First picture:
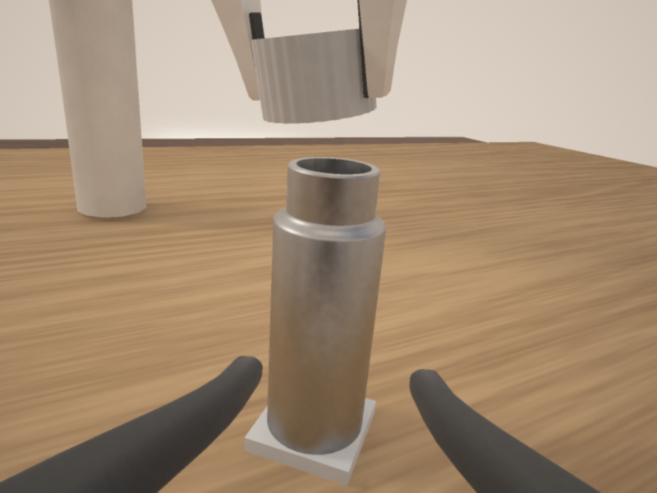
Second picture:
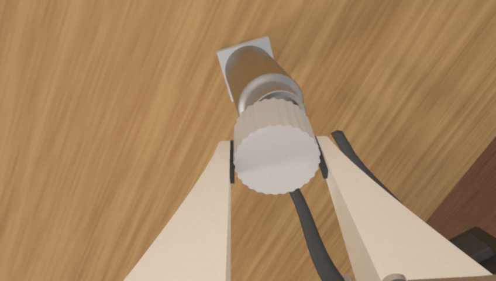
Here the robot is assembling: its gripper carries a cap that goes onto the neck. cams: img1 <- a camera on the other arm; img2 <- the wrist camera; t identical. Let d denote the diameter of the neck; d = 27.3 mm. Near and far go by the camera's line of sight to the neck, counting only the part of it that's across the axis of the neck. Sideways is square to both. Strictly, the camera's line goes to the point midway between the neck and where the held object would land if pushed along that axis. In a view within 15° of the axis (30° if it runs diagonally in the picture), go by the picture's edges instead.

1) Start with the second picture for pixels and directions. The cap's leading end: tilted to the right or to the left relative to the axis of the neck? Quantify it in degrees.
right, 9 degrees
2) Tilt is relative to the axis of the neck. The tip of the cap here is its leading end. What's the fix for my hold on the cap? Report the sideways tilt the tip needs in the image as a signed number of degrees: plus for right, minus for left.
-9°
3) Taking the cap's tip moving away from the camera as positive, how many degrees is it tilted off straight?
-4°
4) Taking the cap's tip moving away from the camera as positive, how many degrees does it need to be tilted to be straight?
4°
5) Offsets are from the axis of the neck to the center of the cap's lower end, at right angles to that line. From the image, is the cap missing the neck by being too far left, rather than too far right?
Yes
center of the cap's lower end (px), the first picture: (319, 112)
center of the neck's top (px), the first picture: (334, 165)
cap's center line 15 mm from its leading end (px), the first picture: (314, 56)
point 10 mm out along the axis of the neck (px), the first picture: (336, 131)
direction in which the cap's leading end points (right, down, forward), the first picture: [0.10, 0.91, 0.41]
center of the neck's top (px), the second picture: (278, 118)
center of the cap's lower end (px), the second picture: (272, 132)
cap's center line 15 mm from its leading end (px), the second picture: (275, 153)
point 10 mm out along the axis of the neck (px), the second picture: (283, 127)
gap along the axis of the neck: 14.5 mm
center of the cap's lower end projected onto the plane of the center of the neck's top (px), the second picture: (265, 120)
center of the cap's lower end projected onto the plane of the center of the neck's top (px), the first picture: (316, 162)
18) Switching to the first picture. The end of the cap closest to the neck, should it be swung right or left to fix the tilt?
It should be swung left.
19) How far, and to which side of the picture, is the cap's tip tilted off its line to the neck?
10° to the right
